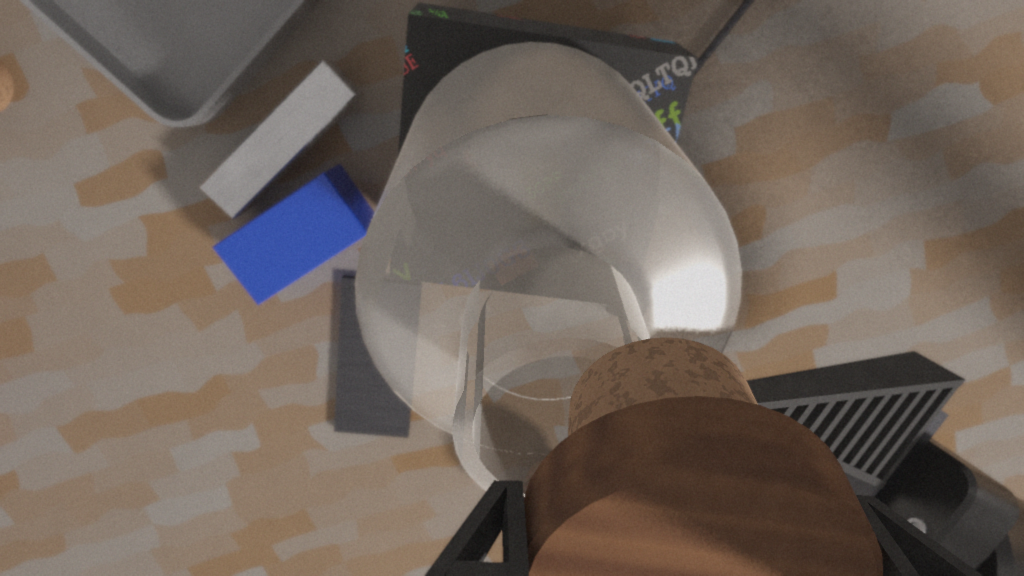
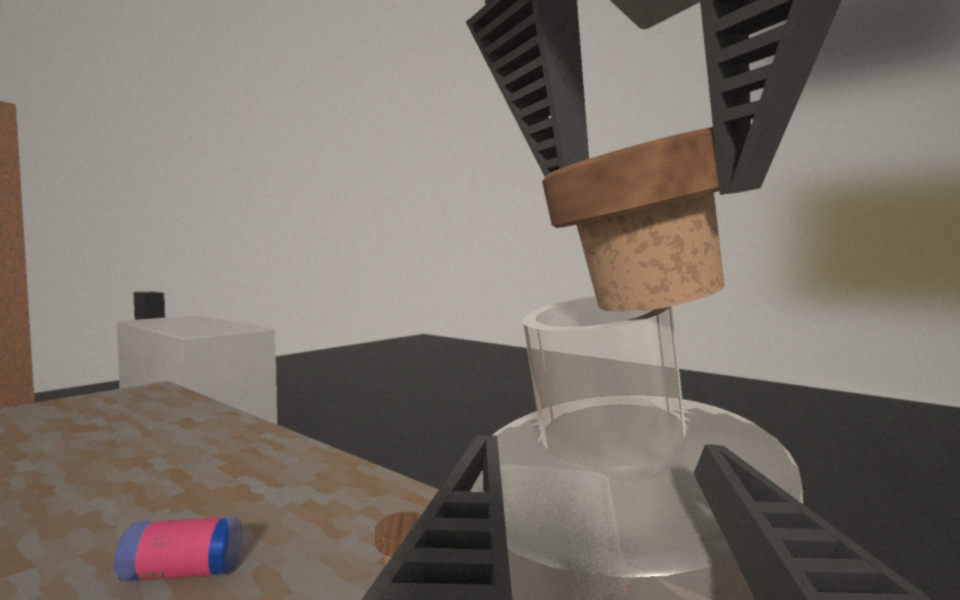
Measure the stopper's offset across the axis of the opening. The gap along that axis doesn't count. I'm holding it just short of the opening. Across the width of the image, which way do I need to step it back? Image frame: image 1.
To the left.

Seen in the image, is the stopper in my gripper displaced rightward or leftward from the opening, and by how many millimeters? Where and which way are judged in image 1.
Rightward, 16.2 mm

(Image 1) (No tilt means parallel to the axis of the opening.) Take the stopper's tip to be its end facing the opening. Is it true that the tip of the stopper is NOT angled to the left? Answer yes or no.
yes

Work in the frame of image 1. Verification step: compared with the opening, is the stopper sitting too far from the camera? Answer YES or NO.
NO

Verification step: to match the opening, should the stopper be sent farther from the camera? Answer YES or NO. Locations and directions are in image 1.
YES
